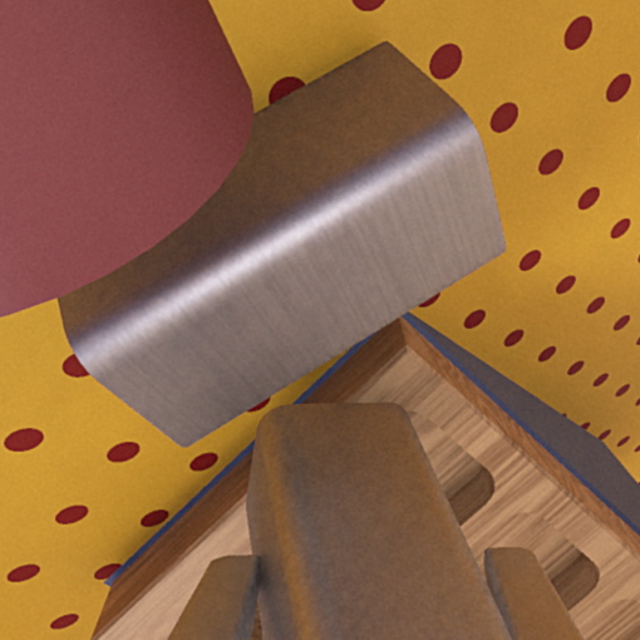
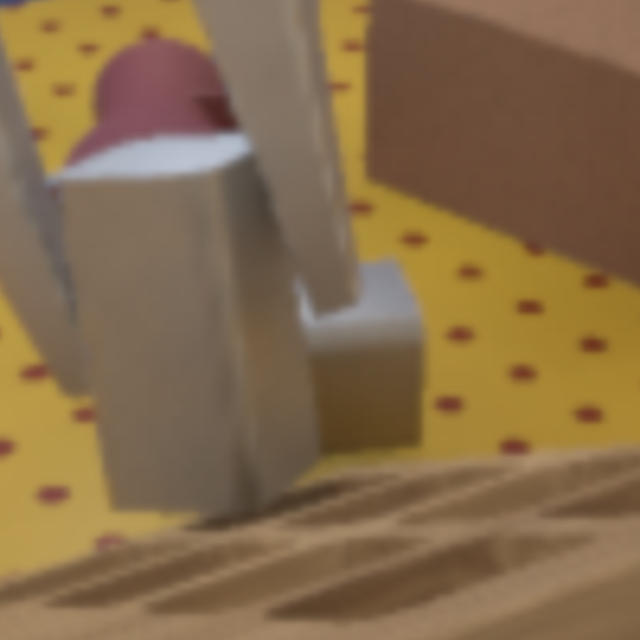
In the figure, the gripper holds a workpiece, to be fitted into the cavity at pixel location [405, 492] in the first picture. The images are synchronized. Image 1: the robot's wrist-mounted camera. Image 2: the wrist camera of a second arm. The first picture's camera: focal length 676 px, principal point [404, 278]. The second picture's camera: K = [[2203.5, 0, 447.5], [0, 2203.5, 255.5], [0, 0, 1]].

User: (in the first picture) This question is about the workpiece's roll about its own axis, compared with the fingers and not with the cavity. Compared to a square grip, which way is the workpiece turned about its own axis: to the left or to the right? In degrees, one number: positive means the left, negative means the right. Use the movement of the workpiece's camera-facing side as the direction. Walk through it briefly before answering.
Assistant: Across its tip, its midline runs from [251, 466] to [397, 459]
Square in the fingers, that would run from [250, 478] to [399, 447]
So it's rolled about 12° to the right
Answer: -12
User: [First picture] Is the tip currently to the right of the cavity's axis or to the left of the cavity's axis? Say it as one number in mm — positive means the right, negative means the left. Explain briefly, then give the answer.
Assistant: Tip at [327, 462], cavity at [405, 492]
Gap along the axis ≈ 4.1 mm
Pushed straight in, it lands at [327, 448]
Its miss has a component of 72.8 px to the left
Scale that way ≈ 5.84 px/mm
Offset = 72.8 / 5.84 = 12.5 mm
Answer: -12.5
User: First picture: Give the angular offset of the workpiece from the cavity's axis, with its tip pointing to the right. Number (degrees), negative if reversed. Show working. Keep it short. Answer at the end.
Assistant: Tip at [327, 462]
30 mm back along its center line: [374, 629]
If it were straight, that would be at [329, 606]
The difference has a component of 41.7 px to the right
At about 8.15 px/mm, that's 41.7 / 8.15 = 5.1 mm
Its rear end leans asin(5.1 / 30) = 10° that way, so its tip points to the left
Answer: -10
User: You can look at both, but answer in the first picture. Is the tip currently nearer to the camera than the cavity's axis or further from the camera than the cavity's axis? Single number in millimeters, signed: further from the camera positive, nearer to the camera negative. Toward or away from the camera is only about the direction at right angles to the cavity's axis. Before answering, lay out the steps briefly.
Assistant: The first picture: tip at [327, 462], cavity at [405, 492]
The second picture: tip at [217, 482], cavity at [290, 502]
Let g be the gap along the axis, d the offset away from the first picture's camera, and s the offset to the right in the first picture
s ≈ -12.5 mm
In the first picture it looks -6.9 mm out along the axis: 0.6 g + 0.8 d + 0.07 s = -6.9
In the second picture it looks 5.4 mm out along the axis: 1.0 g - 0.1 d - 0.03 s = 5.4
Solving: g = 4.0 mm, d = -10.5 mm
Answer: -10.5
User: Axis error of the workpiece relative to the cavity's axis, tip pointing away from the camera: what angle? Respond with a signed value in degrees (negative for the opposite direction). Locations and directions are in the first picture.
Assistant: -11
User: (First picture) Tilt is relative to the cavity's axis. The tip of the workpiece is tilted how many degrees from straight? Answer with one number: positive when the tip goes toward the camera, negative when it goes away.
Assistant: +11°
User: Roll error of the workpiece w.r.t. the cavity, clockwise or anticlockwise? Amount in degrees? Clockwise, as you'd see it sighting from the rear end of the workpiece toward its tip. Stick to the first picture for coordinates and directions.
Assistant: 36° anticlockwise
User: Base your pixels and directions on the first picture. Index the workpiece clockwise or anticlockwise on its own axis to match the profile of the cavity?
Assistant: Clockwise
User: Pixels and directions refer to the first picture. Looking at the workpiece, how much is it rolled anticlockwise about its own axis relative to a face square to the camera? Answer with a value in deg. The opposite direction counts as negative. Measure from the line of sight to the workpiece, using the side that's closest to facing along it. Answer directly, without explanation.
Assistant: -21
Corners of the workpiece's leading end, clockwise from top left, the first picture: [260, 404], [413, 401], [383, 511], [242, 523]
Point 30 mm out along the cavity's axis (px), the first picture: [431, 631]
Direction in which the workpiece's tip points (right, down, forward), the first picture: [-0.29, -0.48, 0.83]
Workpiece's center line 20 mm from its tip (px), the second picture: [196, 345]
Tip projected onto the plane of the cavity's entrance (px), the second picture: [224, 510]
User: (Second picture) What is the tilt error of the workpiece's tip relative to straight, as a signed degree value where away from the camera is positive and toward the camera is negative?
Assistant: +14°
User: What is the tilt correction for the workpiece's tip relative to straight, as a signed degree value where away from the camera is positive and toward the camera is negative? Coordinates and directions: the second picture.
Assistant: -14°
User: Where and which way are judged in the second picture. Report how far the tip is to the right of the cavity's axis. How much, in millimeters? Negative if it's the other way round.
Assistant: -9.0
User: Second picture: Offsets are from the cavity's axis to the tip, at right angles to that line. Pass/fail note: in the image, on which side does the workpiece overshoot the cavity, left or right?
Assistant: Left
